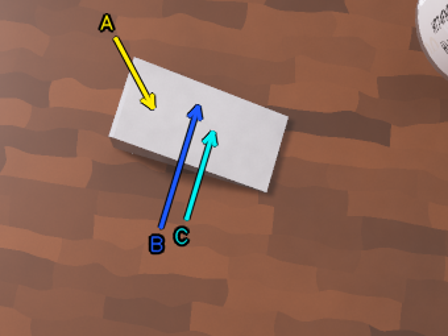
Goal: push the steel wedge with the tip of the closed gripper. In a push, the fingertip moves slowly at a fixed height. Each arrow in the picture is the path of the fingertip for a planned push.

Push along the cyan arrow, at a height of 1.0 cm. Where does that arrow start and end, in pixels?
From [186, 218] to [212, 133]

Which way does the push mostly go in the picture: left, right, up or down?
up

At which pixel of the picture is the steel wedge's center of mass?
[180, 122]

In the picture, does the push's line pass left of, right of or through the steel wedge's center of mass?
Right of it

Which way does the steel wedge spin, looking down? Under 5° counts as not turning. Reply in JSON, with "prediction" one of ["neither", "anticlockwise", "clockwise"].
{"prediction": "anticlockwise"}
